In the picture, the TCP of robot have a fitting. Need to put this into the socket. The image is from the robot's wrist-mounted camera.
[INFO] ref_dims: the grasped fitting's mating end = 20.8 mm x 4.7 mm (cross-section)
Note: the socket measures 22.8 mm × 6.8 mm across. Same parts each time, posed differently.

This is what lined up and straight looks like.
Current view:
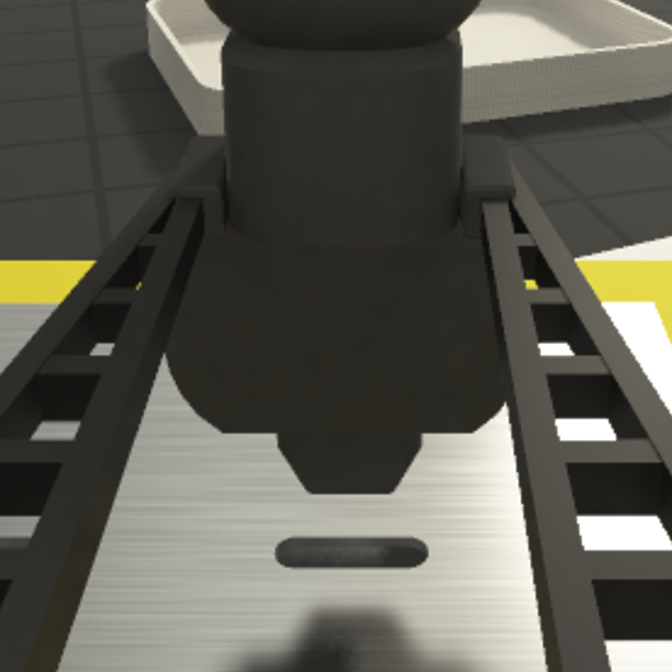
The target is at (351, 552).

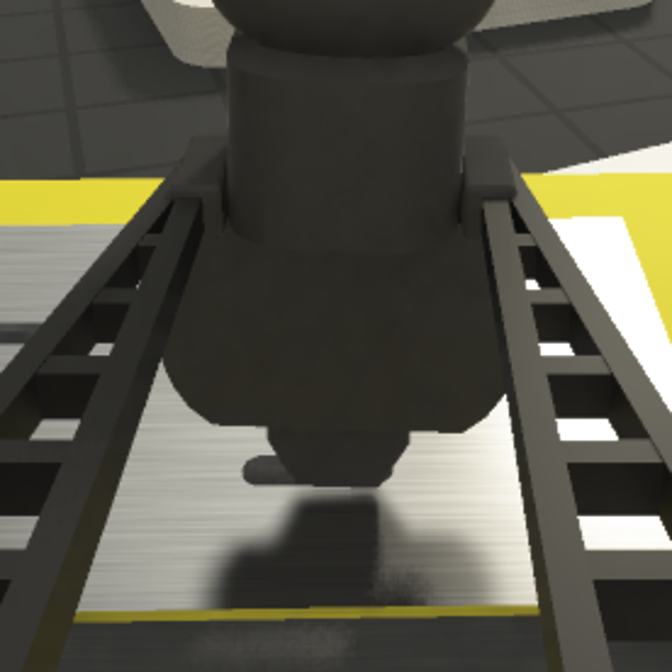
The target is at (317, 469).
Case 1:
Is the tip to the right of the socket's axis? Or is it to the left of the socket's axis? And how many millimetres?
2.8 mm right

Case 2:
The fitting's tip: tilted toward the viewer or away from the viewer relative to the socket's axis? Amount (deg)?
2° toward
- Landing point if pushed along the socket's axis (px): (337, 489)
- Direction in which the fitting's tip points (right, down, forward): [-0.04, 0.93, 0.38]

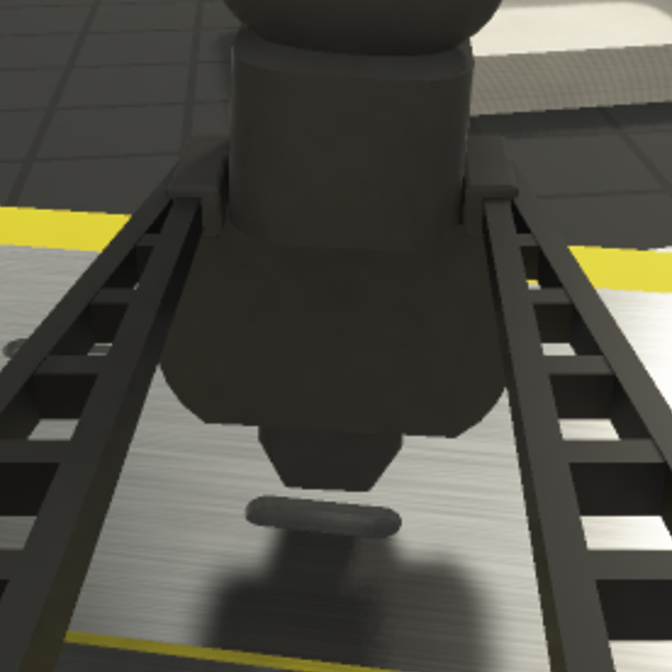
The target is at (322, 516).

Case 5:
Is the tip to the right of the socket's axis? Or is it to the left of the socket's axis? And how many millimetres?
0.9 mm right

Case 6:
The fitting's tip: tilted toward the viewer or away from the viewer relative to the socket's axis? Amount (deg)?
1° away
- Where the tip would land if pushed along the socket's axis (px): (327, 498)
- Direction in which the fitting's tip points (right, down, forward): [-0.07, 0.93, 0.36]

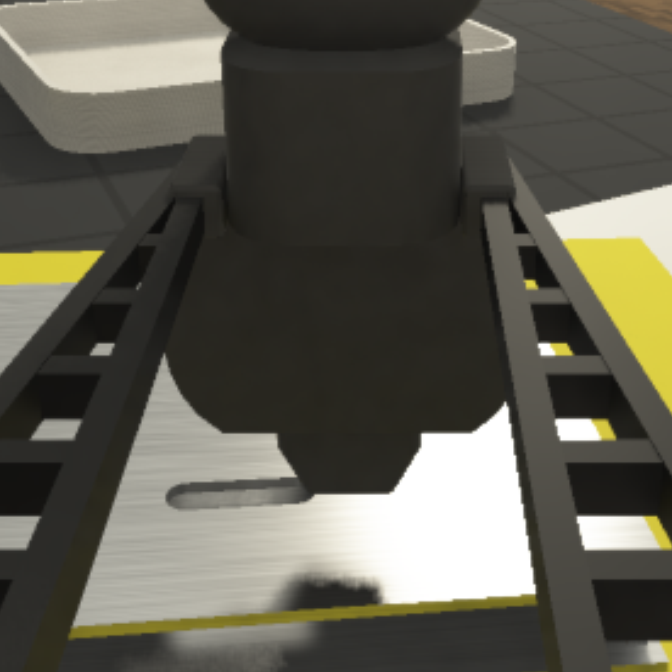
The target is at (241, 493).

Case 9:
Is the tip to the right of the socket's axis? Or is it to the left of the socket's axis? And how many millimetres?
16.2 mm right

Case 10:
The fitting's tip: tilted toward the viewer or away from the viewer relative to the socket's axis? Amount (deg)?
2° away
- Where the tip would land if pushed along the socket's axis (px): (349, 529)
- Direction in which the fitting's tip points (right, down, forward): [0.00, 0.94, 0.34]

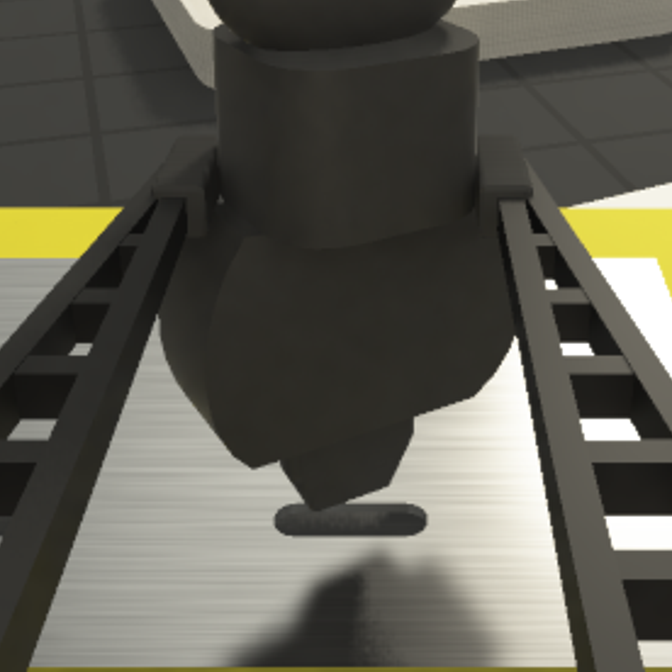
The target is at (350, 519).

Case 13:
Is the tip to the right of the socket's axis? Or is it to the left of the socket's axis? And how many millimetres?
0.1 mm left

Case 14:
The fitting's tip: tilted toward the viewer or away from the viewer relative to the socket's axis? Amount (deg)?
6° toward
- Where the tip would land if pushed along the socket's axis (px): (350, 532)
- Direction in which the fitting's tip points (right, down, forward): [0.00, 0.95, 0.31]
